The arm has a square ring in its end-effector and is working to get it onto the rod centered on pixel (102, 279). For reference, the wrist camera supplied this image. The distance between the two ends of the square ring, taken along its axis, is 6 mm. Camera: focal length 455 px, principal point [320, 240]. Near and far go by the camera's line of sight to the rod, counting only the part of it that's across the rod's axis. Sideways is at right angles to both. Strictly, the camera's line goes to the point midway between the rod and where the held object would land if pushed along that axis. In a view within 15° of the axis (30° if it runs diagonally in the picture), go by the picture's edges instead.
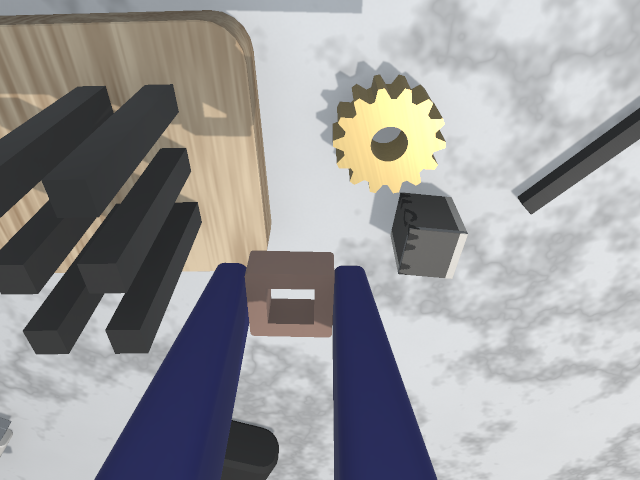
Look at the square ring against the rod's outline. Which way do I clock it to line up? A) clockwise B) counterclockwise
B
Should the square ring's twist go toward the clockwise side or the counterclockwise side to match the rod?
counterclockwise
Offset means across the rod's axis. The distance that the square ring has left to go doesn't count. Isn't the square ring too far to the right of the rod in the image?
Yes
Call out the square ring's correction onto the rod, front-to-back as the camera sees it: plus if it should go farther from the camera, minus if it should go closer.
+14.1 mm
